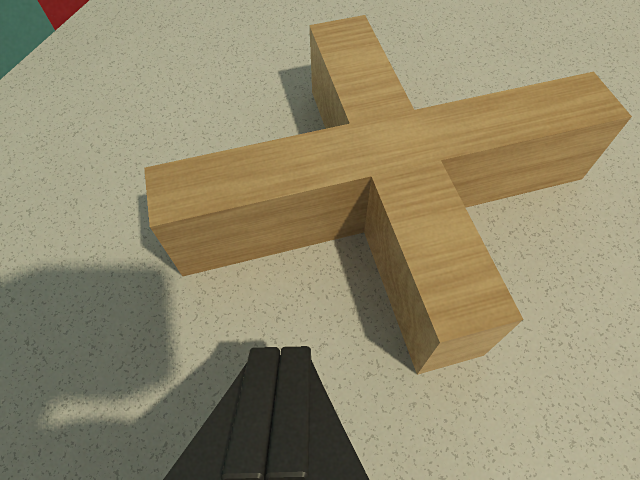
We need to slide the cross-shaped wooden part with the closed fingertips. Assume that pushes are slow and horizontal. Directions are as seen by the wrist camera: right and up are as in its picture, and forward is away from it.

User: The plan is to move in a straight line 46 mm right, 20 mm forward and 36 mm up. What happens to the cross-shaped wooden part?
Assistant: It slides, and turns counterclockwise by about 20° (seen from above).

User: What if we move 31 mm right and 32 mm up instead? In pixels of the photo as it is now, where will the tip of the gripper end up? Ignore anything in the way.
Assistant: (415, 245)

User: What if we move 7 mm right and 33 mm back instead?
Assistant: (312, 450)
